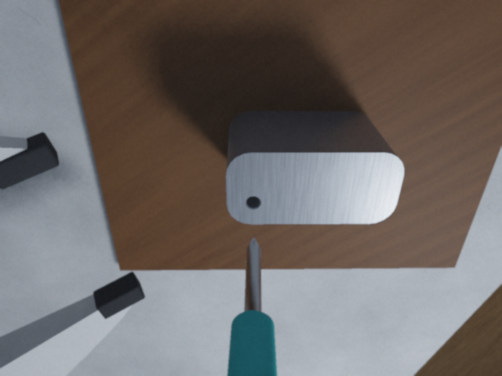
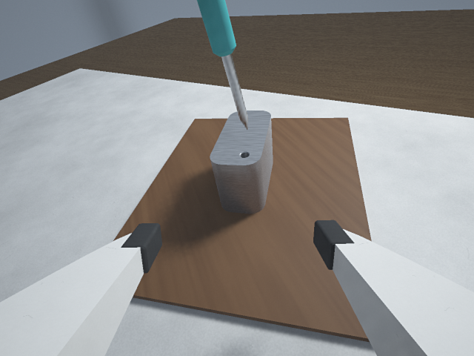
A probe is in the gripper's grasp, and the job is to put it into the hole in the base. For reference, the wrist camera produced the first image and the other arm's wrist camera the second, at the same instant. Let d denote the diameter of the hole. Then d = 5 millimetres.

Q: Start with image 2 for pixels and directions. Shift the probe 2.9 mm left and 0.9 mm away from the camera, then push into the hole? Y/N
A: No. Tilt the probe's back end 8° right, pivoting on its leading end. Then make that move, and guide it straight in.
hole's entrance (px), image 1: (253, 202)
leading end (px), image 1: (253, 238)
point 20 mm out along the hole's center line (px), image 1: (254, 238)
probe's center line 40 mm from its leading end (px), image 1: (252, 329)
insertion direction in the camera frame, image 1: [-0.02, -0.53, 0.85]
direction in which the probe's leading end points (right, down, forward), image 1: [0.01, -0.41, 0.91]
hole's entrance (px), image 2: (244, 154)
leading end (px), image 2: (246, 129)
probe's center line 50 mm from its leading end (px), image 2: (216, 19)
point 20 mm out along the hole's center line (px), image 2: (240, 122)
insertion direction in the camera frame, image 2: [0.13, 0.75, 0.65]
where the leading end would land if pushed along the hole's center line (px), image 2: (249, 155)
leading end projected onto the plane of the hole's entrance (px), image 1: (252, 209)
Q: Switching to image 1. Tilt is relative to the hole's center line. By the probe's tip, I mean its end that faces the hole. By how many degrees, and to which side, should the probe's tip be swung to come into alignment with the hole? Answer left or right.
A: 2 degrees, left
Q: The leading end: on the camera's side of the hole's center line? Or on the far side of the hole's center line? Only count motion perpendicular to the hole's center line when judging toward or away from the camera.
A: far side
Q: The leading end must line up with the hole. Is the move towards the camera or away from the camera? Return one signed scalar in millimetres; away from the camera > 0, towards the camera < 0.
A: -3.0
